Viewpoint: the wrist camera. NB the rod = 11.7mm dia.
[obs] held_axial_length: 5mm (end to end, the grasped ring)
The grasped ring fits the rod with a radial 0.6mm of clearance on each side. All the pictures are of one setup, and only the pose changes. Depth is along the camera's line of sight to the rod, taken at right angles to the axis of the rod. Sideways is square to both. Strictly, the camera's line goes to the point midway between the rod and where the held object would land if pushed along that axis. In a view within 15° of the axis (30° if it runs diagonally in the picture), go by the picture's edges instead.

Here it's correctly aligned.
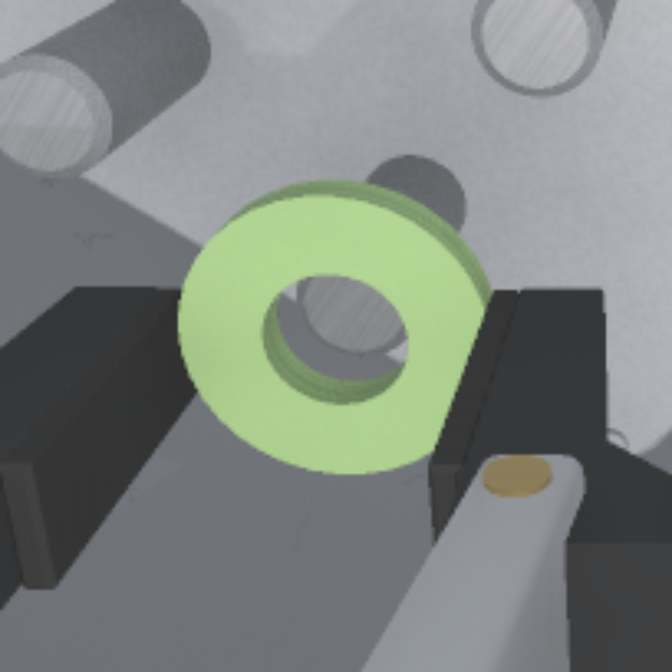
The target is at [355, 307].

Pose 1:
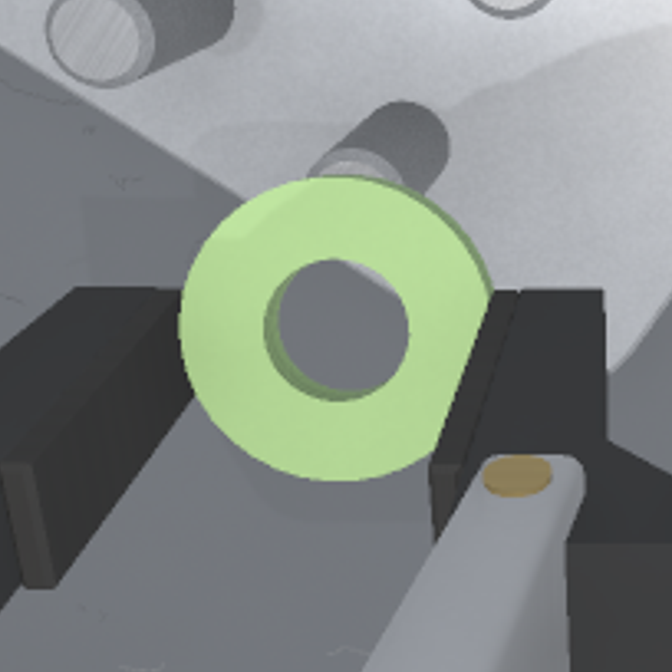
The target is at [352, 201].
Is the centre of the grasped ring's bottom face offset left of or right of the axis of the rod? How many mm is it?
right, 6.6 mm
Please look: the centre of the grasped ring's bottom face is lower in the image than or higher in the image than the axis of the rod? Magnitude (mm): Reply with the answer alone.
lower, 3.6 mm

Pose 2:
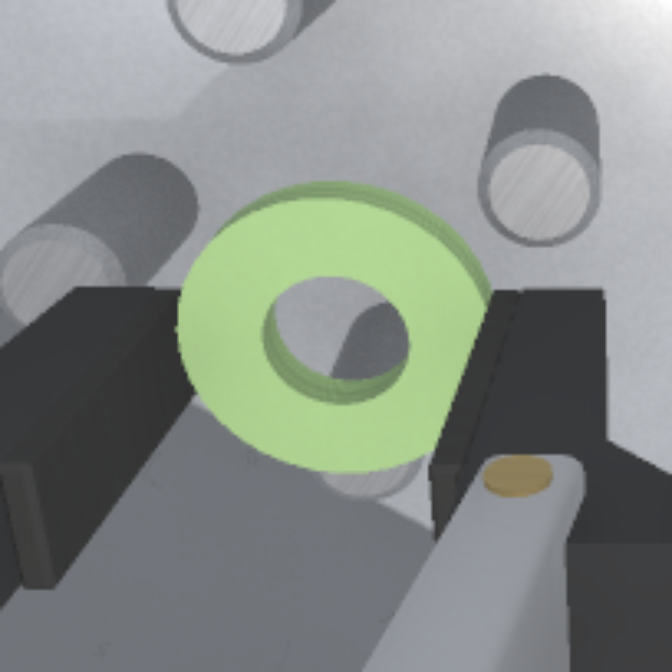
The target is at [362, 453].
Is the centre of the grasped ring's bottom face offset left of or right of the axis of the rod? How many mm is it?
left, 5.8 mm
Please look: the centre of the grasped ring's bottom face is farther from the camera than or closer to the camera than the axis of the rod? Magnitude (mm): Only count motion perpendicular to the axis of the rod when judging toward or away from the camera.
closer, 14.3 mm

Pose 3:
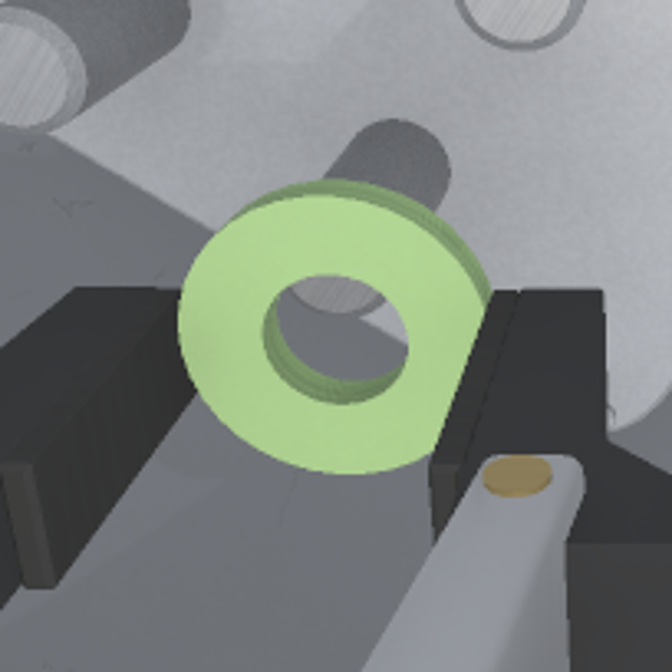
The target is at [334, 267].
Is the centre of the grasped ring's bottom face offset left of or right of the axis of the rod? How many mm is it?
right, 3.5 mm
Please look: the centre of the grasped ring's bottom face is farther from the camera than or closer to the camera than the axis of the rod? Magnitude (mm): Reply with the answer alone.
farther, 3.0 mm

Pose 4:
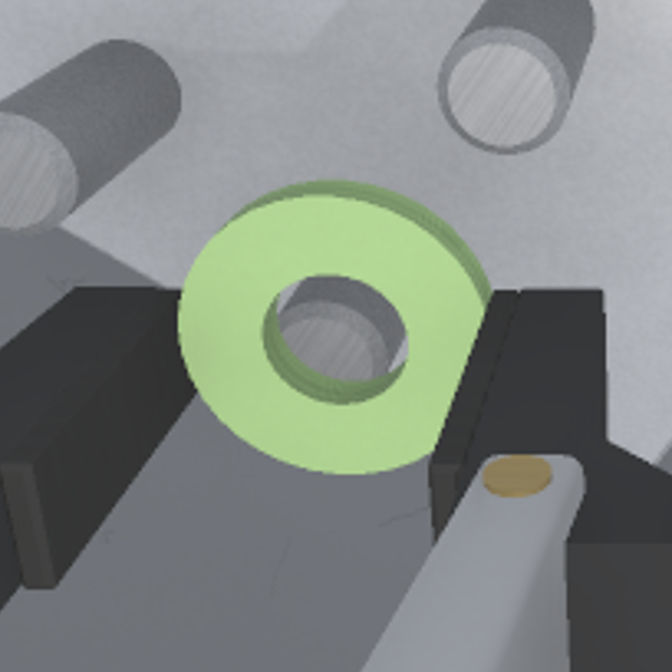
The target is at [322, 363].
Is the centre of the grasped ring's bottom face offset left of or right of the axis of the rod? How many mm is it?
0.0 mm
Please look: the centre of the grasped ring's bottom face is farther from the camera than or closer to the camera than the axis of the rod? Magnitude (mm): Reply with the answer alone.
closer, 5.4 mm

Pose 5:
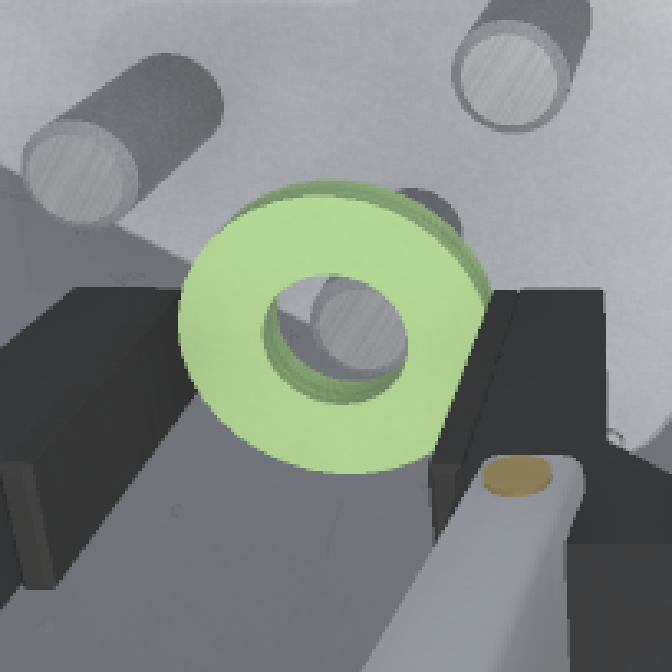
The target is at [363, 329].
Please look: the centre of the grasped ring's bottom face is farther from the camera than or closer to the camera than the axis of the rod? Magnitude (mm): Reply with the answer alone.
closer, 9.0 mm

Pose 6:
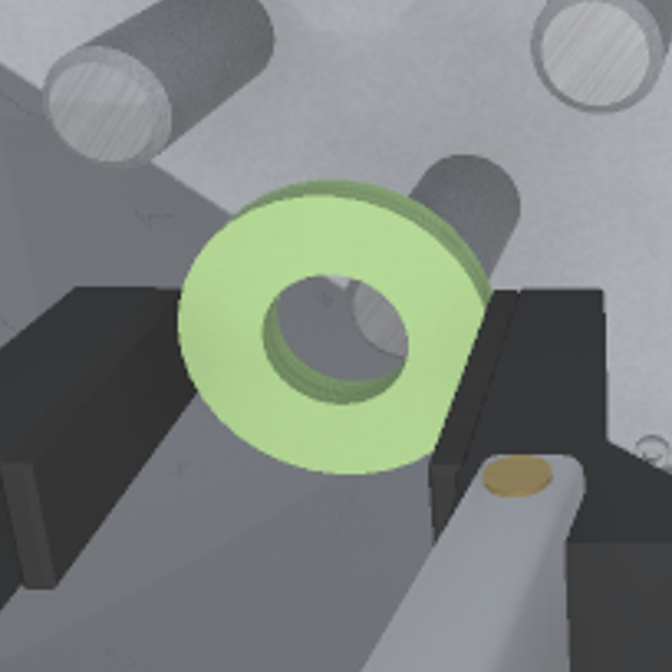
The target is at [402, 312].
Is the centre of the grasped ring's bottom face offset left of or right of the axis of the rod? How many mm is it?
left, 3.9 mm

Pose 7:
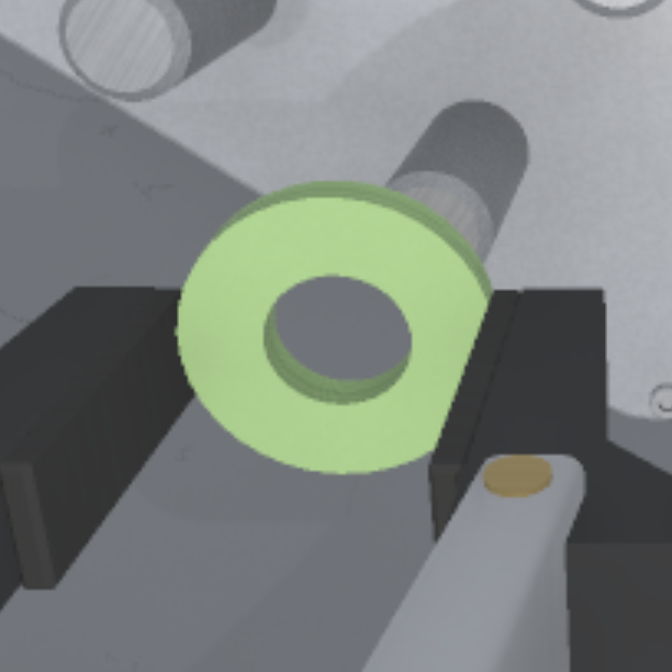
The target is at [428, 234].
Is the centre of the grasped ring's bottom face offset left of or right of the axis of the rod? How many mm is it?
left, 2.4 mm
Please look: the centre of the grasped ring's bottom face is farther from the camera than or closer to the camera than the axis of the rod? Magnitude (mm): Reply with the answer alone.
farther, 9.6 mm
